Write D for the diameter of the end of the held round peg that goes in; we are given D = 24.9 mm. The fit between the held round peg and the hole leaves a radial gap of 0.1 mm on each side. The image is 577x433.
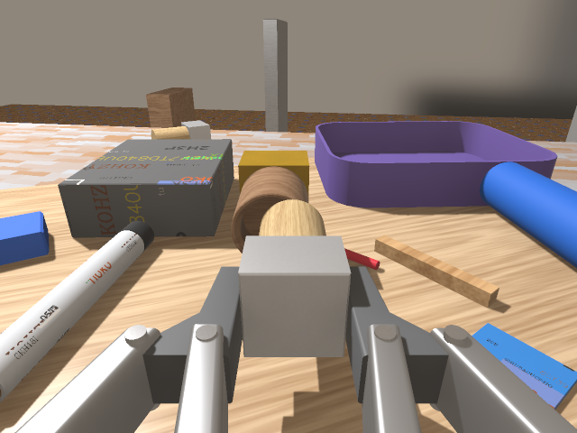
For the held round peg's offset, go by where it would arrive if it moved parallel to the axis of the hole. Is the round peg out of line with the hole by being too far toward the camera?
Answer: Yes
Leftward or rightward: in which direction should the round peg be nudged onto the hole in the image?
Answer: Leftward
